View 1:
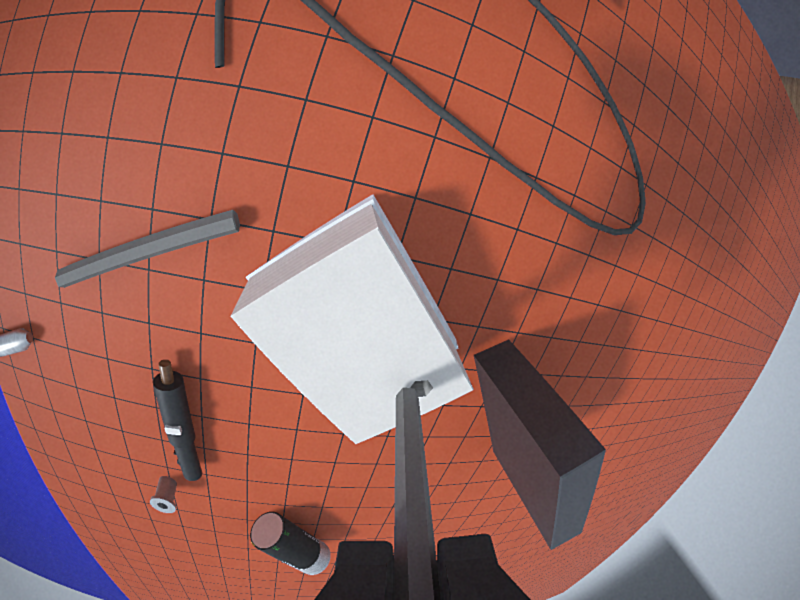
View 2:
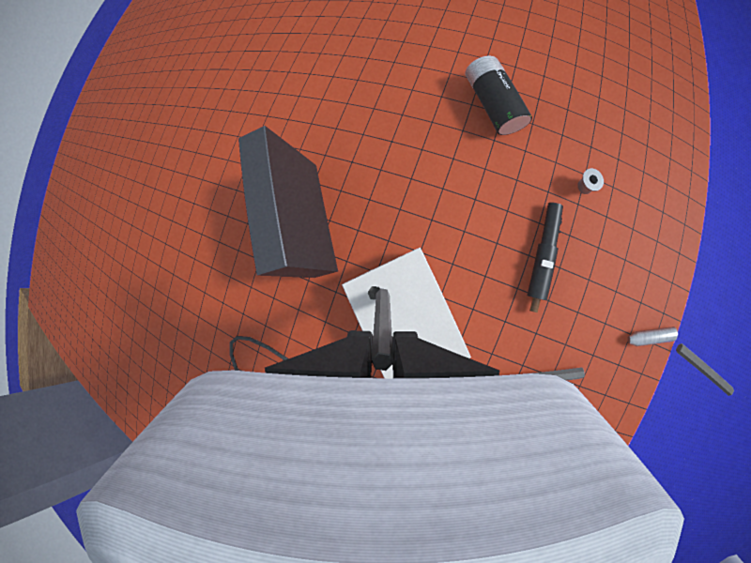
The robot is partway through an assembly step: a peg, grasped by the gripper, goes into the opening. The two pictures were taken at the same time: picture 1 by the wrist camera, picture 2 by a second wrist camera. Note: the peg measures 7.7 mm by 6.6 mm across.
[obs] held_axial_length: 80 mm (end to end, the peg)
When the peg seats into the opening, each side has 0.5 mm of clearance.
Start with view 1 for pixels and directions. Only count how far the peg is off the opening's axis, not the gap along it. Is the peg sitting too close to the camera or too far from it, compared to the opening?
Too close
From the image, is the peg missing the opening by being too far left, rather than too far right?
Yes
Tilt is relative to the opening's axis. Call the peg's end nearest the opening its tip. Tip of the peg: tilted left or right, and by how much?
Right by 4°
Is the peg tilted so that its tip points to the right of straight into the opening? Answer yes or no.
yes
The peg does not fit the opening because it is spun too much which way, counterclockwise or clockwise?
clockwise
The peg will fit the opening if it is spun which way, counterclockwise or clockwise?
counterclockwise
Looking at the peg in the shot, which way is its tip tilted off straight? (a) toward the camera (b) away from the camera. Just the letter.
b
